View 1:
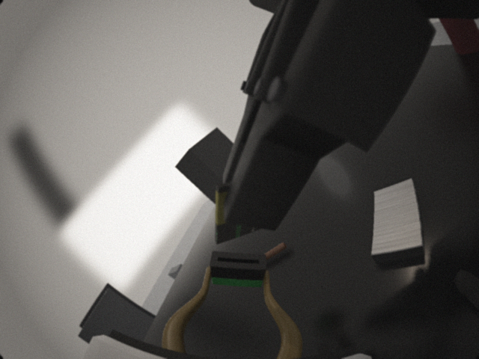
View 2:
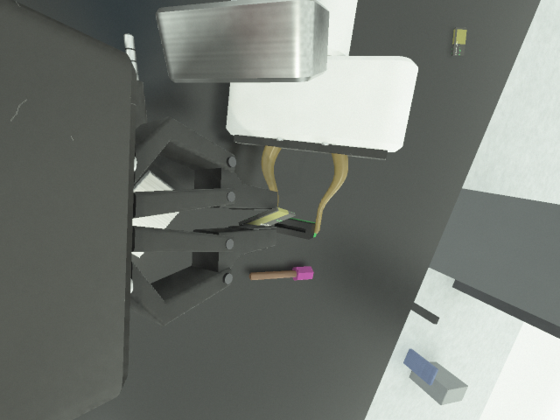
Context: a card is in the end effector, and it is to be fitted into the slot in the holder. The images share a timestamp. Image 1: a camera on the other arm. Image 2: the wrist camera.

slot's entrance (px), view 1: (238, 260)
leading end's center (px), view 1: (239, 235)
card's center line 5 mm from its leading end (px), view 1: (240, 228)
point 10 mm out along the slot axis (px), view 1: (239, 250)
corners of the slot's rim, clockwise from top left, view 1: (218, 256), (259, 259), (259, 263), (217, 260)
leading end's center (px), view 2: (278, 220)
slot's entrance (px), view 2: (289, 227)
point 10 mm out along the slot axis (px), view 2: (285, 228)
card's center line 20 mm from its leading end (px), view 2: (266, 218)
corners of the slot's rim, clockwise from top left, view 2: (274, 222), (305, 228), (304, 232), (274, 226)
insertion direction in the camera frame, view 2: [0.32, 0.01, 0.95]
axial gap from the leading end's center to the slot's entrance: 29.9 mm
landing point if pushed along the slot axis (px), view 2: (291, 219)
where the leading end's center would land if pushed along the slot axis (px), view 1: (237, 269)
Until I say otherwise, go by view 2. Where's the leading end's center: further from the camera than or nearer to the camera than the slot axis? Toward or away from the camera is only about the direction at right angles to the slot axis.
nearer
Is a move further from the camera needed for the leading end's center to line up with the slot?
yes
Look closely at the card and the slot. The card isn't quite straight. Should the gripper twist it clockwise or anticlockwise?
clockwise
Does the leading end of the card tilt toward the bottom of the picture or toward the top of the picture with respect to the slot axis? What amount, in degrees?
6.0° down
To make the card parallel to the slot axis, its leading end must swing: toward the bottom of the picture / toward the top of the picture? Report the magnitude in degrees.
6.0° up
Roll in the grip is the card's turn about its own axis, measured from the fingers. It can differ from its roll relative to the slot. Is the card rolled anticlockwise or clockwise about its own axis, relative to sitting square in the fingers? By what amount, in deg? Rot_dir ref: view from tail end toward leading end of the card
22.8° anticlockwise
